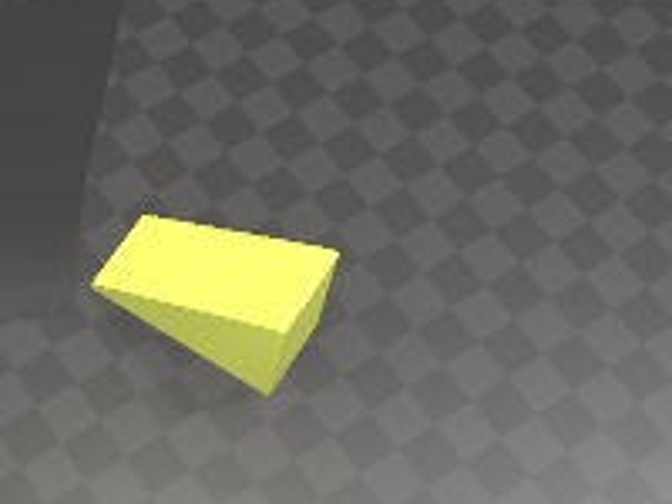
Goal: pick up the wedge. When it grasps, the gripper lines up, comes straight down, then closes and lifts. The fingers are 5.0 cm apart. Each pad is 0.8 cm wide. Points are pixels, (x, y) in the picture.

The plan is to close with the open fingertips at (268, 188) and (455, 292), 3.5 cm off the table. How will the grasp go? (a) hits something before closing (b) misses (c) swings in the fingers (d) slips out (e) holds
b
